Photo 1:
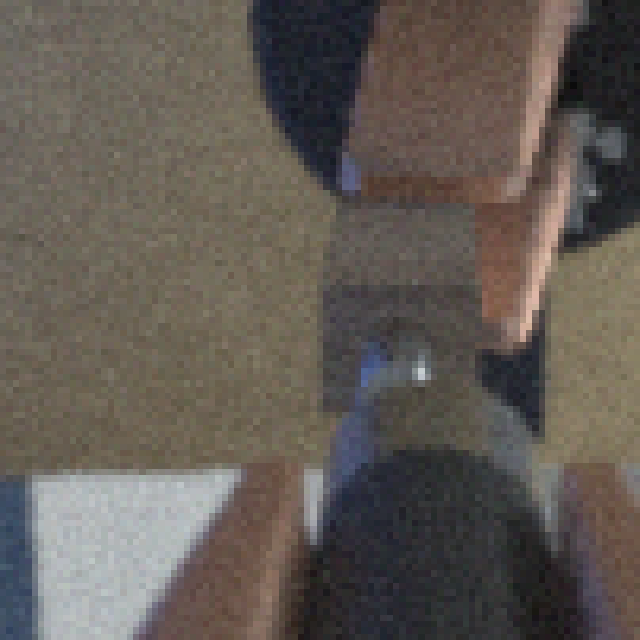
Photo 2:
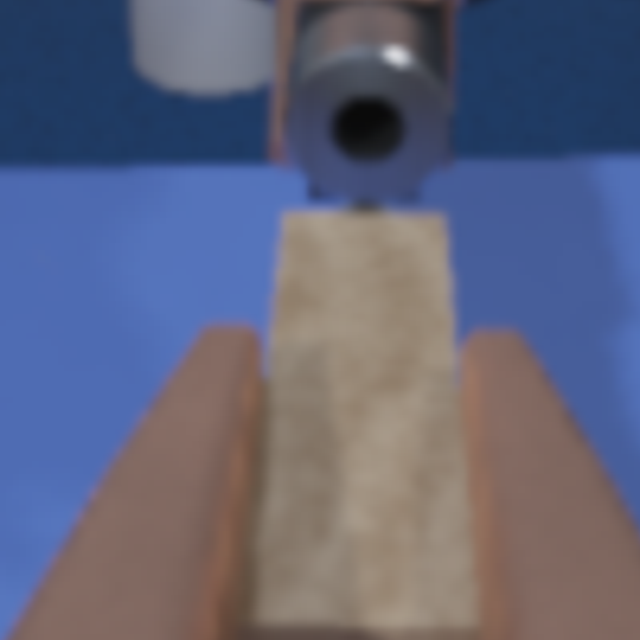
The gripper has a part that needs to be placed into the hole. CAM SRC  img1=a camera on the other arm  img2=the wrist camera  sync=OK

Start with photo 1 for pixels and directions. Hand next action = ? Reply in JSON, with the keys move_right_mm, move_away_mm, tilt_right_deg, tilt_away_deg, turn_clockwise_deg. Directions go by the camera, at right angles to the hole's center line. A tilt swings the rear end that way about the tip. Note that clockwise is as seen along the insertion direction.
{"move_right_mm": 2.5, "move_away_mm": -0.2, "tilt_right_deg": 0, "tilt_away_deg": 0, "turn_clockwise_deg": 0}
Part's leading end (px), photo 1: (396, 399)
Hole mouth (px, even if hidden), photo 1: (432, 476)
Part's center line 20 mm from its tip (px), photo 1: (403, 288)
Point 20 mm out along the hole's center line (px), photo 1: (432, 342)
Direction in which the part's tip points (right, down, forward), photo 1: [-0.01, 0.20, -0.98]
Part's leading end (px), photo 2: (363, 231)
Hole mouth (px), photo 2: (367, 129)
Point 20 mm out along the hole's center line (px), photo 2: (365, 271)
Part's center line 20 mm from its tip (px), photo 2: (360, 409)
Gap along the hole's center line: 10.9 mm
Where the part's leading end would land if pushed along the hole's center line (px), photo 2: (365, 157)
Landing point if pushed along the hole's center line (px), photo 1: (392, 479)
